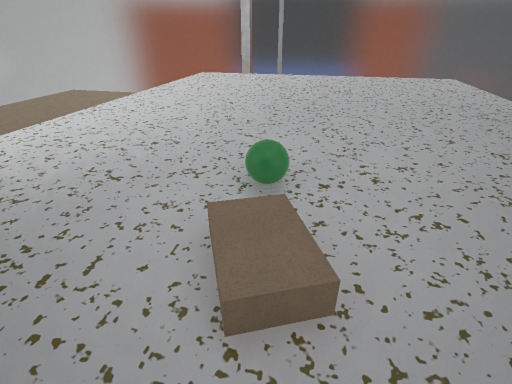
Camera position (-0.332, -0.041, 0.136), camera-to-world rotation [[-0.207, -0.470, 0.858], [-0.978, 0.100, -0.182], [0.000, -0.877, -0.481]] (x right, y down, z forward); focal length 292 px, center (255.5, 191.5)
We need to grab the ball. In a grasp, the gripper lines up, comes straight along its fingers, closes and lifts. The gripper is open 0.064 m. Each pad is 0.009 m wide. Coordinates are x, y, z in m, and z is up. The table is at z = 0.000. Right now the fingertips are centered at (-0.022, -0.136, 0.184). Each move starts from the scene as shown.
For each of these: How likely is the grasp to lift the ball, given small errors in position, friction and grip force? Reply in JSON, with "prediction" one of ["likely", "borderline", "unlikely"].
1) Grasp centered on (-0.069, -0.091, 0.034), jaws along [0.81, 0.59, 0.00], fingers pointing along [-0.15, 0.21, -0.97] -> {"prediction": "unlikely"}
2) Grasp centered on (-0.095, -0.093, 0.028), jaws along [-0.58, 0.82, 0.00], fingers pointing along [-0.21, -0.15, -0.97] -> {"prediction": "unlikely"}
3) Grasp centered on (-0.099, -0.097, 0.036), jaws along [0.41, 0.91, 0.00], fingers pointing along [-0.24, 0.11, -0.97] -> {"prediction": "unlikely"}
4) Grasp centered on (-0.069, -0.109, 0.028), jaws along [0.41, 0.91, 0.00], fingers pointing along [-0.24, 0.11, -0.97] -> {"prediction": "borderline"}
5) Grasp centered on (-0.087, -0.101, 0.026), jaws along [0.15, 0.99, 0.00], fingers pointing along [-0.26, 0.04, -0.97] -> {"prediction": "unlikely"}
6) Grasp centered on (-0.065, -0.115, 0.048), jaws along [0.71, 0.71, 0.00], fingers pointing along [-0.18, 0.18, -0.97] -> {"prediction": "unlikely"}
